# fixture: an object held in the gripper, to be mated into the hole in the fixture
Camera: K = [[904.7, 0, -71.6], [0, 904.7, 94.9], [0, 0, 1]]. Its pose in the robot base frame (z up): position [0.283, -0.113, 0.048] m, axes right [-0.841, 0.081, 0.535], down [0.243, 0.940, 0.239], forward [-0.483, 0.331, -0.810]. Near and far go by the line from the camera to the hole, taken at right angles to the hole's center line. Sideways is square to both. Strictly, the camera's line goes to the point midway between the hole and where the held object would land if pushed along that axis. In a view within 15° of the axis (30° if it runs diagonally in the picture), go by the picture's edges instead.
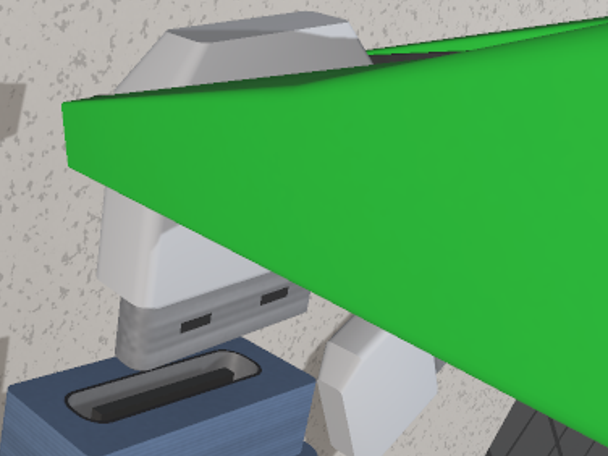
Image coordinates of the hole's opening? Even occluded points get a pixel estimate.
[168, 383]
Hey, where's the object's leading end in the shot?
[214, 330]
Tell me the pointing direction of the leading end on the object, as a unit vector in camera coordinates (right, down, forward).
[-0.03, 0.95, 0.32]
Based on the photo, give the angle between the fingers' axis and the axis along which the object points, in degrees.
73 degrees
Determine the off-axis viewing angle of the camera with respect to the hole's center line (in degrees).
62 degrees
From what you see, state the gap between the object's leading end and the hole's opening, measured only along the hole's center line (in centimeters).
0.7 cm
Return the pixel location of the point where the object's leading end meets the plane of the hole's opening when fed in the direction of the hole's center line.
[204, 387]
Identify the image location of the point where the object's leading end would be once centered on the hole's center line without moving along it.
[178, 326]
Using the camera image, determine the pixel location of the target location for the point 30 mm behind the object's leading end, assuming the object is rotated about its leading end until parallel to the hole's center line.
[260, 82]
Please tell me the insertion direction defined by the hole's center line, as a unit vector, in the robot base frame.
[0.21, 0.98, 0.00]
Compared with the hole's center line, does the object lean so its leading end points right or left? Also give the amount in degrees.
Right, 2 degrees
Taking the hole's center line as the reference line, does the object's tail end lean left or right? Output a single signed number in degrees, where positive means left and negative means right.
2
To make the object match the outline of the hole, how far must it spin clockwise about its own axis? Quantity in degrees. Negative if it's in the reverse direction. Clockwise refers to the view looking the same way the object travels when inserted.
-3
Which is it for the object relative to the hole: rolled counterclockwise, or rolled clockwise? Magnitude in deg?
Clockwise, 3 degrees
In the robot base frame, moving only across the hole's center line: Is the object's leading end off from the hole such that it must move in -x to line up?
No
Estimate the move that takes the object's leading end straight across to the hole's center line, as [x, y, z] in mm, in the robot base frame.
[3.5, -0.8, -2.4]
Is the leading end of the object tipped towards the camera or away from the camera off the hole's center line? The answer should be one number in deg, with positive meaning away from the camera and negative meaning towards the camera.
7
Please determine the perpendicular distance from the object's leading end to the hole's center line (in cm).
0.4 cm
